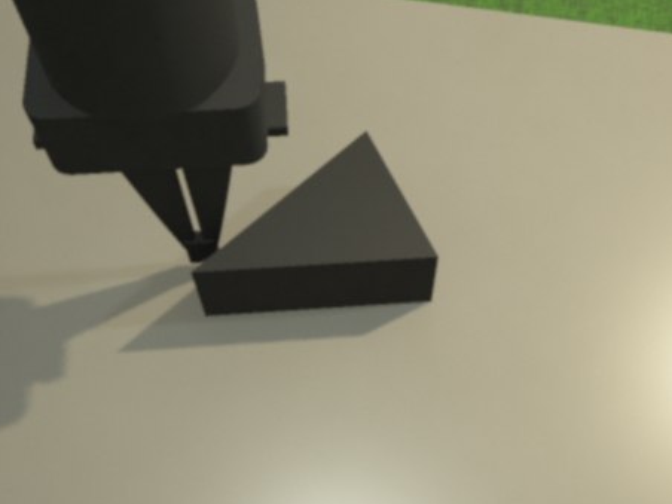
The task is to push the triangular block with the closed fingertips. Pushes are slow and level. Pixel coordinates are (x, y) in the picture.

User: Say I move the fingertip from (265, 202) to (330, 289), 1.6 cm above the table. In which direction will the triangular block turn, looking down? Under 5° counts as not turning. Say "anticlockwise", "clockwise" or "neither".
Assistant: anticlockwise
